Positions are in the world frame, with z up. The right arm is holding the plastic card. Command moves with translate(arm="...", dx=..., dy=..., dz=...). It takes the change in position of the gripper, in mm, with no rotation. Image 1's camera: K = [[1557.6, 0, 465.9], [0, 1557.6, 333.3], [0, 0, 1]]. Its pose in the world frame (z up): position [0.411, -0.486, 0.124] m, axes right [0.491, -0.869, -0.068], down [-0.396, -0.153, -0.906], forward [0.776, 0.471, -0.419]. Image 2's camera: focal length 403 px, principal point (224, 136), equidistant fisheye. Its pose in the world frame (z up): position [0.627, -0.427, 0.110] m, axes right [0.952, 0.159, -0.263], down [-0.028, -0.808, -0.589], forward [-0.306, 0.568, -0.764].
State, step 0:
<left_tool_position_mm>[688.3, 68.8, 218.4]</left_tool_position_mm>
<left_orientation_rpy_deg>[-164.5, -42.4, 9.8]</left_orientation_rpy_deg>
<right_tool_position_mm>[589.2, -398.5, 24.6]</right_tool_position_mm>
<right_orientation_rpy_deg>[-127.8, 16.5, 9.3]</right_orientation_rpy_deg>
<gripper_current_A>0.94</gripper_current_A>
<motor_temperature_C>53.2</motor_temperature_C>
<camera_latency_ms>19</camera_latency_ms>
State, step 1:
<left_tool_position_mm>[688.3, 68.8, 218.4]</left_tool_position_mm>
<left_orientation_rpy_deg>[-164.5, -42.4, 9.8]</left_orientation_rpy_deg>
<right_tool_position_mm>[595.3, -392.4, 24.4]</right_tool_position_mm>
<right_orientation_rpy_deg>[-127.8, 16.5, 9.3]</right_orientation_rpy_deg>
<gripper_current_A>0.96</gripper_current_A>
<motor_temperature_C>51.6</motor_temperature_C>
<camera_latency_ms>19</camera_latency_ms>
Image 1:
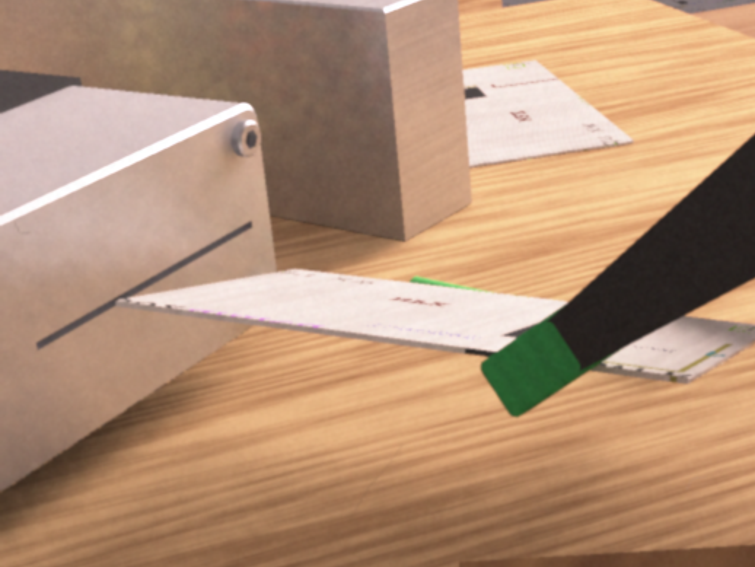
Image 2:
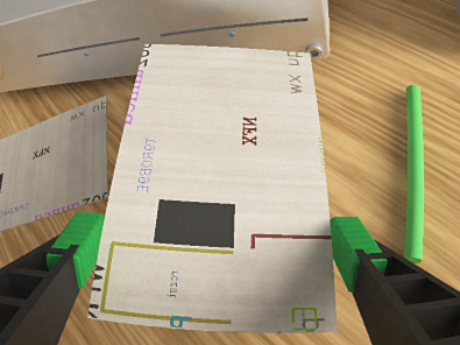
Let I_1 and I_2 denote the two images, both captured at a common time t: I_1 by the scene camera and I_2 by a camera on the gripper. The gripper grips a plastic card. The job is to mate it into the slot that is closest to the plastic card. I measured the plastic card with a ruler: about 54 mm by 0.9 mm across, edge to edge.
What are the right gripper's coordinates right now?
[595.3, -392.4, 24.4]
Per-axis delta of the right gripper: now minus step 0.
[6.1, 6.1, -0.2]
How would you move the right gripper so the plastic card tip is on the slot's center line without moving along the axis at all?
translate(arm="right", dx=-1.3, dy=0.0, dz=-0.2)
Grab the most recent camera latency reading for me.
19 ms
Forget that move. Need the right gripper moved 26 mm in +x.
translate(arm="right", dx=26.0, dy=0.0, dz=0.0)
